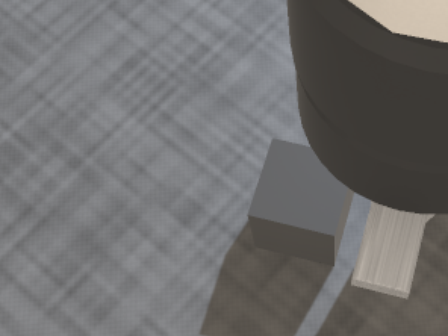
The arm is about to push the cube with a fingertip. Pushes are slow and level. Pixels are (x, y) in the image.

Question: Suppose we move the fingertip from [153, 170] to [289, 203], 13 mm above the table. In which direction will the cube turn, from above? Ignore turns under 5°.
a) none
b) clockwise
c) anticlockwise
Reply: a
